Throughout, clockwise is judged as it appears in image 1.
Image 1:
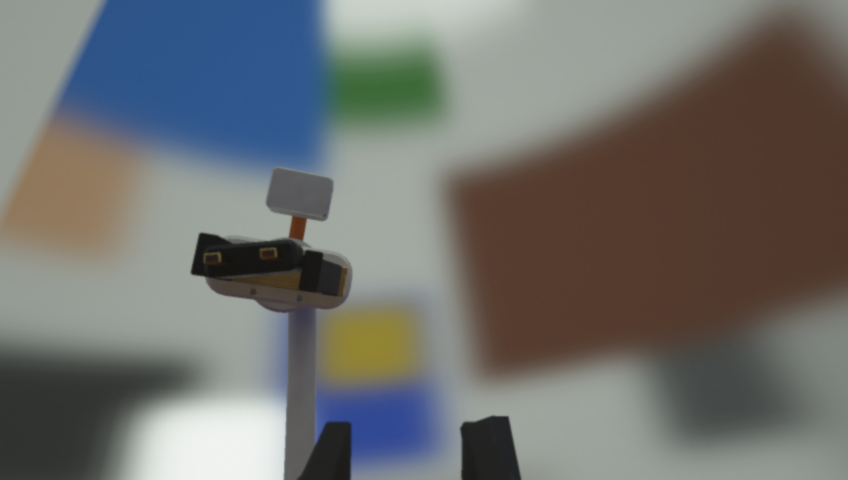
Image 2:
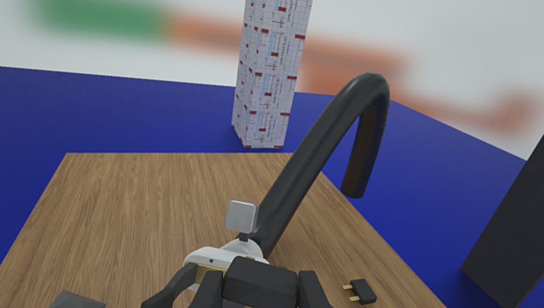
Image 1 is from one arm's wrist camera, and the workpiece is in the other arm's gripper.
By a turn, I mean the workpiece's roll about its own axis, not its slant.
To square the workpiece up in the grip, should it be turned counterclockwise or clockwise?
clockwise

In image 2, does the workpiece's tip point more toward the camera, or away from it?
away
